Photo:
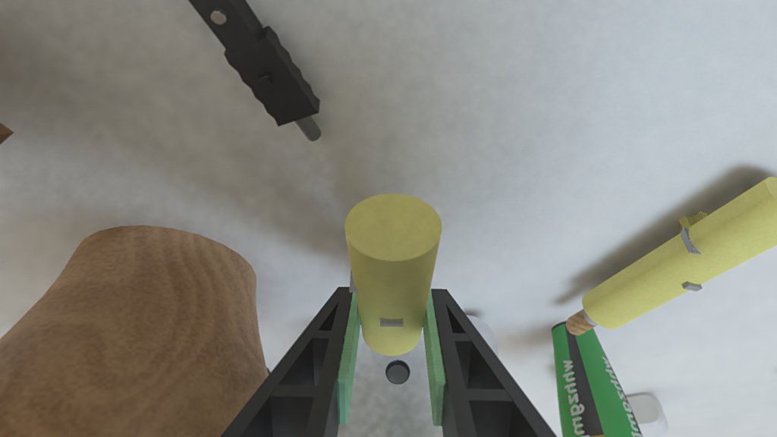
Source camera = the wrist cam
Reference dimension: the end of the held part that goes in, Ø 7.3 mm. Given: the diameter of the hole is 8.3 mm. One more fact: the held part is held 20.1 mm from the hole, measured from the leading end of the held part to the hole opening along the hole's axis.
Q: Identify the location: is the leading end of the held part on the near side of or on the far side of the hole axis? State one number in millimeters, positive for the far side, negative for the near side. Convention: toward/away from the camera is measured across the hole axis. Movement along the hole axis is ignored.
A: 1.9
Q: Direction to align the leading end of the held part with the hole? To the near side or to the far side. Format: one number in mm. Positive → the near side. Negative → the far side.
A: 1.9
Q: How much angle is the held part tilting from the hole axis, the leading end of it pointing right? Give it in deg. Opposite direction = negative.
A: 0
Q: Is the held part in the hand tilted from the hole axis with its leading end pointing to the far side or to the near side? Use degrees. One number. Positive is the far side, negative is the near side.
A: 6
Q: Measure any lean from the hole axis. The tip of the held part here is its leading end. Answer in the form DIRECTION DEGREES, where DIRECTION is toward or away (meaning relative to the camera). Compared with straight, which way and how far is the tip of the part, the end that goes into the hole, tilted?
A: away 6
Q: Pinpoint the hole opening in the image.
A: (397, 371)
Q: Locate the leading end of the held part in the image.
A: (391, 346)
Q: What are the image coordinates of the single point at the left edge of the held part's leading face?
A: (383, 346)
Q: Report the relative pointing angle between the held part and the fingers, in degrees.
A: 49
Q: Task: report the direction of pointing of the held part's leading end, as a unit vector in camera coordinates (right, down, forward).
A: [0.00, 0.51, 0.86]
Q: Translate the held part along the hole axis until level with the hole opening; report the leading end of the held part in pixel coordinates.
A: (391, 366)
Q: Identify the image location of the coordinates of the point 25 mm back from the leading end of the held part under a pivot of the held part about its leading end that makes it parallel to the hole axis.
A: (391, 315)
